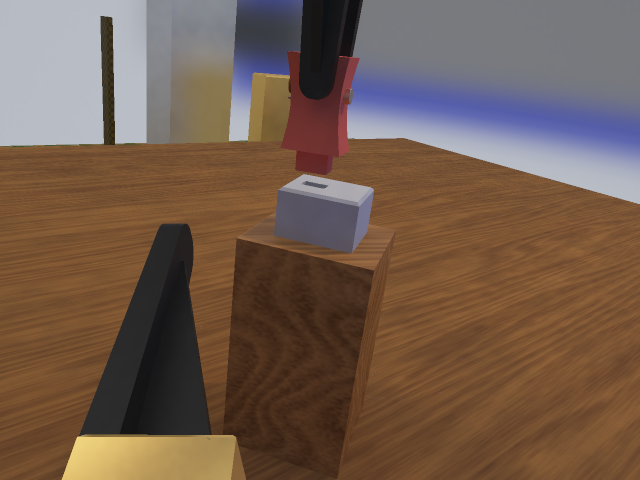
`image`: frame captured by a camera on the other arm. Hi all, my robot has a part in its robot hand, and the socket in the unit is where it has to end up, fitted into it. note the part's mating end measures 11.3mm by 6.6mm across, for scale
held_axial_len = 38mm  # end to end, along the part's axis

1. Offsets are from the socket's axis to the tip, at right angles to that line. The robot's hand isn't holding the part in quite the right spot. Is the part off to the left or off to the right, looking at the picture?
It's off to the left.
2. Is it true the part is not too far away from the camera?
Yes
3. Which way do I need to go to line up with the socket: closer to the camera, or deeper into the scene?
Deeper into the scene.
